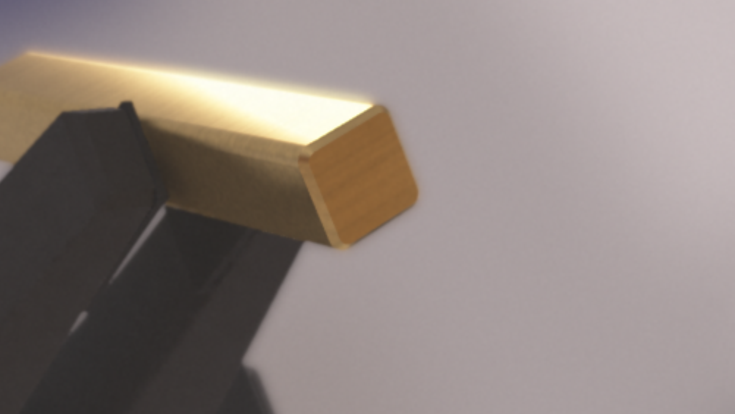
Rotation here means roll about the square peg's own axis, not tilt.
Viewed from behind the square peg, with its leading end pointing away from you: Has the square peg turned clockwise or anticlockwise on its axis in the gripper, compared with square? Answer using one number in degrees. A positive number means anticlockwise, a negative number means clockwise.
-22
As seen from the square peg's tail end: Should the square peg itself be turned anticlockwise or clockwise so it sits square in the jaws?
anticlockwise
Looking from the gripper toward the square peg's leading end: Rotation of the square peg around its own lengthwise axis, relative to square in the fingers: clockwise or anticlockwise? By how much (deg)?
clockwise, 22 deg
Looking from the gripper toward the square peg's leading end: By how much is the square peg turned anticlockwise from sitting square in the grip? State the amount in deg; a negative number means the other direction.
-22
